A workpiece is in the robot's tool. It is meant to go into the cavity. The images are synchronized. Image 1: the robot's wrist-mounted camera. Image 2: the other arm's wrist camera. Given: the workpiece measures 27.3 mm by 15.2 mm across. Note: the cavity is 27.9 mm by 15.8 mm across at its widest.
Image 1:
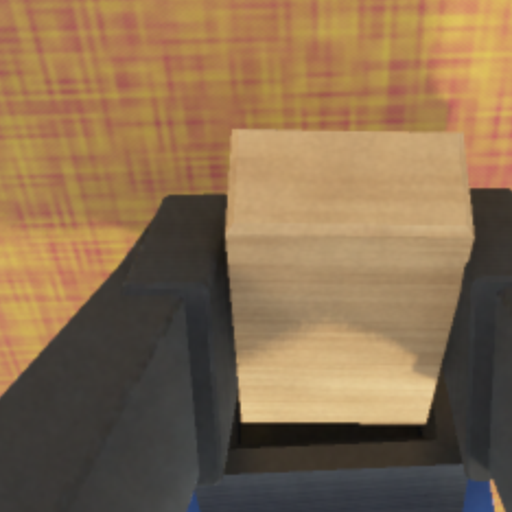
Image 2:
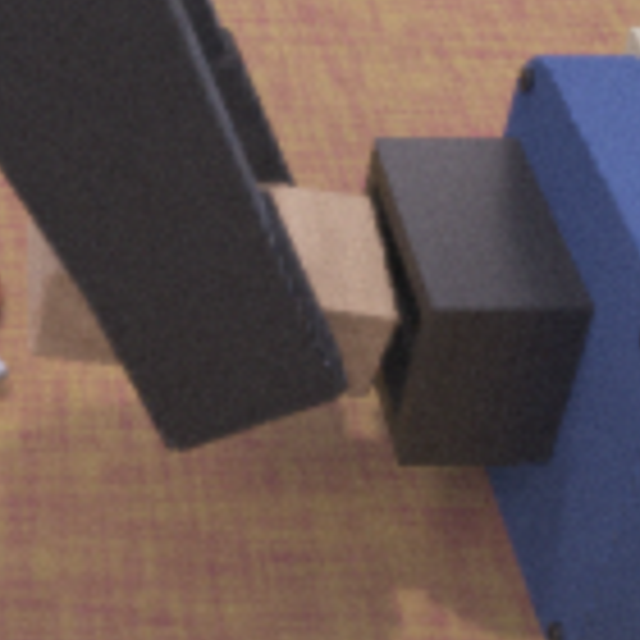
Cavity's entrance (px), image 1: (327, 389)
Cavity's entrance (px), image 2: (386, 298)
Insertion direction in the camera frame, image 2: [1.00, -0.01, 0.08]

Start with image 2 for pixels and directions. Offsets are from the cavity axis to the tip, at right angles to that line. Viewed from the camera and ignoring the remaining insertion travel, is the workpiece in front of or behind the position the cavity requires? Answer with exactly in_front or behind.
behind
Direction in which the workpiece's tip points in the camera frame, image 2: [0.98, 0.13, 0.13]

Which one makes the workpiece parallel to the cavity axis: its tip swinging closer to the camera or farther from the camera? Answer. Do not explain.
Closer

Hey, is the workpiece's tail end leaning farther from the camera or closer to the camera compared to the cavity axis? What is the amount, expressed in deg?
Closer, 3°
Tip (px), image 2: (372, 297)
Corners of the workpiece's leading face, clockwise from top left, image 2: (373, 207), (399, 319), (370, 390), (347, 276)
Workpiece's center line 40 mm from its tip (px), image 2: (100, 260)
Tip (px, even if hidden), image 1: (333, 379)
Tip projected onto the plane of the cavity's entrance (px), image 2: (384, 297)
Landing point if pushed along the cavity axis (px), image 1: (333, 386)
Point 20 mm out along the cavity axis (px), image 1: (324, 307)

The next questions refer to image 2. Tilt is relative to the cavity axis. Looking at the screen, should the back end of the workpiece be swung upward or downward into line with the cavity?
downward

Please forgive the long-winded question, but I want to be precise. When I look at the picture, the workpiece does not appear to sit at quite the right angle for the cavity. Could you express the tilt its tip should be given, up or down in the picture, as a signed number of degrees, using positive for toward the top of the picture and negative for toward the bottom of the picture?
+8°
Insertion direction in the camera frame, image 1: [0.02, 0.66, 0.75]
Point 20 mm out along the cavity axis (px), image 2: (248, 299)
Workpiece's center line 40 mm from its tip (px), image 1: (345, 225)
